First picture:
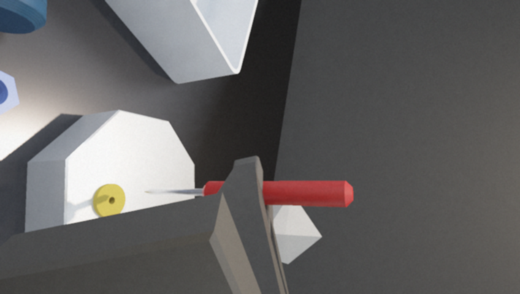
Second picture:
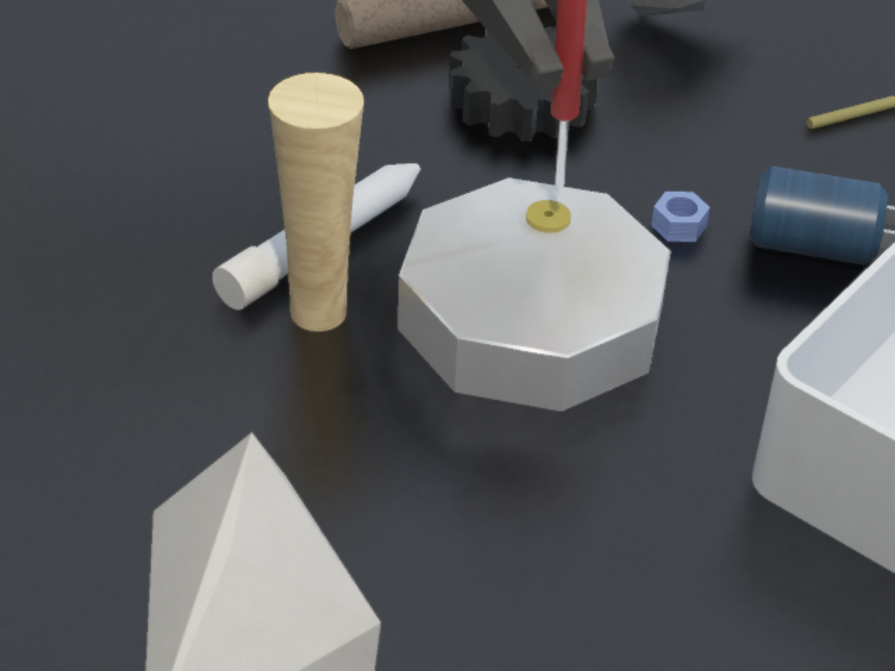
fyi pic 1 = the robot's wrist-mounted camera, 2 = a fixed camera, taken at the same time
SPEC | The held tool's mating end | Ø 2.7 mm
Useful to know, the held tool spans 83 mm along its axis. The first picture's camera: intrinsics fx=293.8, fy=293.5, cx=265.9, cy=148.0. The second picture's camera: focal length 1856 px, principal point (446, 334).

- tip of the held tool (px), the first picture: (144, 191)
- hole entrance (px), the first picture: (111, 200)
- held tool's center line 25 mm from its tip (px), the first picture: (196, 192)
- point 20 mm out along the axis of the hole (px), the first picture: (149, 200)
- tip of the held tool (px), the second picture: (559, 193)
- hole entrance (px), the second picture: (548, 213)
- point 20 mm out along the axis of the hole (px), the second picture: (553, 162)
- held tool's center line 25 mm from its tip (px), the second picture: (563, 128)
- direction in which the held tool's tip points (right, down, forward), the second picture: [-0.01, 0.72, 0.69]
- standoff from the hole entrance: 13 mm
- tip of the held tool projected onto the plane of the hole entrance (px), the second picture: (555, 225)
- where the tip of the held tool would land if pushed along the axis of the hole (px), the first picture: (121, 191)
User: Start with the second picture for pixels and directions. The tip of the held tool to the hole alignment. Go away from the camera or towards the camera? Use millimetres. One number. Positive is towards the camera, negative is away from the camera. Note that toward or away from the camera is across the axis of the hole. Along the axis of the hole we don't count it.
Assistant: -5
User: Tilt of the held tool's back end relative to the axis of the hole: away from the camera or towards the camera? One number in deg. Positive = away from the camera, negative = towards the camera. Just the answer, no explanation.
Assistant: -1.1
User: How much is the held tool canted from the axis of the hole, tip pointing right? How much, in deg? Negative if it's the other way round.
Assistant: 1.4
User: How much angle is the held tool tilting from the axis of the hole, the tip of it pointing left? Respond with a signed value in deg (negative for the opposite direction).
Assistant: -1.4
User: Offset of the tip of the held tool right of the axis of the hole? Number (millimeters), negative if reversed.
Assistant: 3
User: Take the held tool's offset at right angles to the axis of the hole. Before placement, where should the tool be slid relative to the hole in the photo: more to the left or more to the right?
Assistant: It should be slid more to the left.
